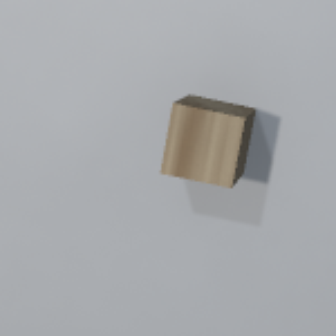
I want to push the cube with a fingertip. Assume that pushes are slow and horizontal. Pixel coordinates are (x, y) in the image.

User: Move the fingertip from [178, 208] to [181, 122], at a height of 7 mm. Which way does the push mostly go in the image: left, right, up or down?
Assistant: up

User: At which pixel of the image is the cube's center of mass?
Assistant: [209, 139]

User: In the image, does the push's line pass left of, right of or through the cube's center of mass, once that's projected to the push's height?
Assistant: Left of it

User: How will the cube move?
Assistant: It slides, and turns clockwise by about 55° (seen from above).
